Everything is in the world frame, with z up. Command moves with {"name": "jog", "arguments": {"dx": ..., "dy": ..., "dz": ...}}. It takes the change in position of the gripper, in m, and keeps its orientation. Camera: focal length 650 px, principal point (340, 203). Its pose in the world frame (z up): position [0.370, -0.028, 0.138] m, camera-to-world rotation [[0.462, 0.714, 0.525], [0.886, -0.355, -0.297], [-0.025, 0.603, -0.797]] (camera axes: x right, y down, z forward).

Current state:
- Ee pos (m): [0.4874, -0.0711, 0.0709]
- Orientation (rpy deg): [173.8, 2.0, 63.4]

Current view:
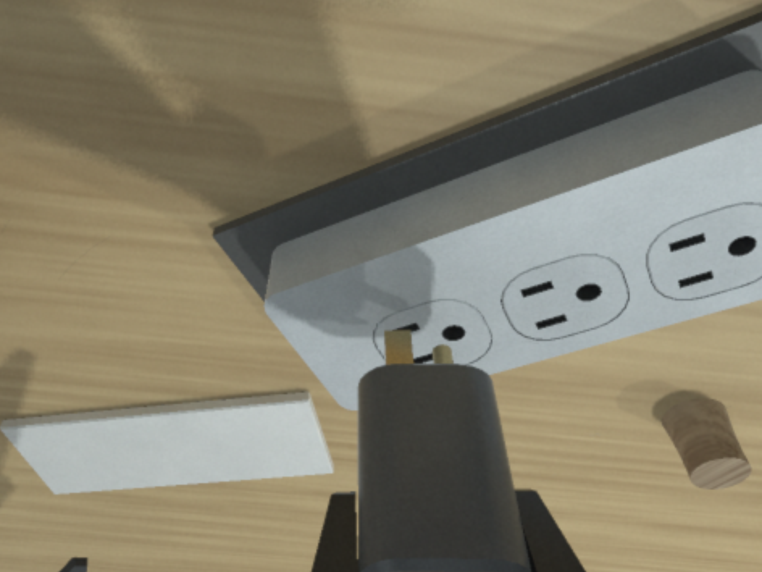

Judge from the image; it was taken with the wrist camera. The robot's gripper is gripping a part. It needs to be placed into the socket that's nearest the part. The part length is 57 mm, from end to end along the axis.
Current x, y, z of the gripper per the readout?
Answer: [0.4874, -0.0711, 0.0709]
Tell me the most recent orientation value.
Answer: [173.8, 2.0, 63.4]
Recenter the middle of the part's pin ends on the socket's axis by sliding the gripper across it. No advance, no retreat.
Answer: {"name": "jog", "arguments": {"dx": 0.0084, "dy": 0.0013, "dz": 0.0000}}
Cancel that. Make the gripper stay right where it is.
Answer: {"name": "jog", "arguments": {"dx": 0.0000, "dy": 0.0000, "dz": 0.0000}}
